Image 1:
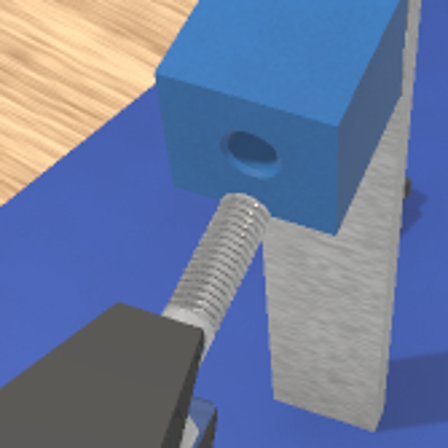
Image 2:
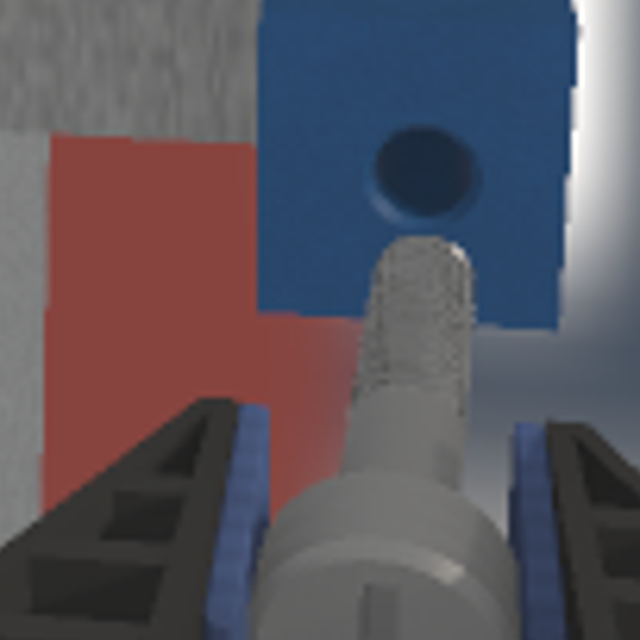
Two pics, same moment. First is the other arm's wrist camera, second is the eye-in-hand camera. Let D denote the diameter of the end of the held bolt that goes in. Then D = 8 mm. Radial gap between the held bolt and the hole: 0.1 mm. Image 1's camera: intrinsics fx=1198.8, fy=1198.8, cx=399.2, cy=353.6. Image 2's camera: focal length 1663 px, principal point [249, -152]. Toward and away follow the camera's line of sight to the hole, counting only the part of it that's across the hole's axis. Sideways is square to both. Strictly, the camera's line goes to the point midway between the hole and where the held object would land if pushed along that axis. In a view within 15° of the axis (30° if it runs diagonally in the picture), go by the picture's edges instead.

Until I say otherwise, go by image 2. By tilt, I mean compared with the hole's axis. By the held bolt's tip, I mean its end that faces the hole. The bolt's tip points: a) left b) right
b
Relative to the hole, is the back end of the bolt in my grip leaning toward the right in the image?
No
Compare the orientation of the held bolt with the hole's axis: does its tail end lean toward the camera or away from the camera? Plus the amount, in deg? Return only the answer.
Toward, 1 deg
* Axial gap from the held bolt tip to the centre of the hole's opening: 10 mm
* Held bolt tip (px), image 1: [247, 209]
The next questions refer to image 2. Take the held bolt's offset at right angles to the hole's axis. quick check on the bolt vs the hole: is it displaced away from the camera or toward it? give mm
away from the camera, 4 mm
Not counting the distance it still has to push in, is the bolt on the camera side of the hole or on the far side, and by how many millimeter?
On the far side, 4 mm.
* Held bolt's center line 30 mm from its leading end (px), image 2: [394, 528]
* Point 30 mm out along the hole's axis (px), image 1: [167, 311]
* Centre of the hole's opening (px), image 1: [250, 155]
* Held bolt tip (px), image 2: [424, 277]
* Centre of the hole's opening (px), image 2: [422, 178]
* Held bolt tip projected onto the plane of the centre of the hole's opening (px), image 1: [272, 160]
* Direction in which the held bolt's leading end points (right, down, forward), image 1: [0.33, -0.83, 0.45]
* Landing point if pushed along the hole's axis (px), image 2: [424, 215]
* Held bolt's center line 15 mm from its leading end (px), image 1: [205, 291]
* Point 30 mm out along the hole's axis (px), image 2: [420, 390]
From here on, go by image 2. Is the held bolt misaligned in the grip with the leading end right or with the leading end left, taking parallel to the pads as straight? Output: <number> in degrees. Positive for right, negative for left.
3
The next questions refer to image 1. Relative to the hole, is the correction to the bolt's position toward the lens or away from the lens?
Away from the lens
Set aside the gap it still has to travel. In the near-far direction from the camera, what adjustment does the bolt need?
Move it farther from the camera.
